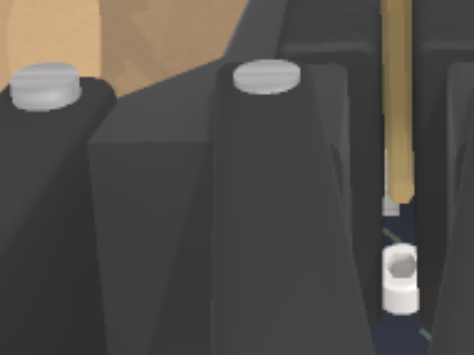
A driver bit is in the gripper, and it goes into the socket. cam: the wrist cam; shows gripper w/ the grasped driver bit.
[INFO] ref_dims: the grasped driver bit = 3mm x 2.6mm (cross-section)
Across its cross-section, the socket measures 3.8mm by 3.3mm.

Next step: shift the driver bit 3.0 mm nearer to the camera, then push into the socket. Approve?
Yes. It's already straight, so go ahead.
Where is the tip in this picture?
[400, 194]
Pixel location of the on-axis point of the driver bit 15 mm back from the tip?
[398, 102]
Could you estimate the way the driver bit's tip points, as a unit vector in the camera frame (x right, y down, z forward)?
[0.02, 0.76, 0.65]
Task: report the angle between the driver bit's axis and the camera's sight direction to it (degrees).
38
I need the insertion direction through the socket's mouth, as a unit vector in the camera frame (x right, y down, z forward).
[0.02, 0.77, 0.63]
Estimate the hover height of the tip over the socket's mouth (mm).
8.5
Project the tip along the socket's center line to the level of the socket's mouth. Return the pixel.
[401, 243]
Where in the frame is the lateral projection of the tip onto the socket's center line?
[401, 216]
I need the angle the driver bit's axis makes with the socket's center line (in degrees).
2
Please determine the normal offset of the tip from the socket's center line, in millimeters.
3.0
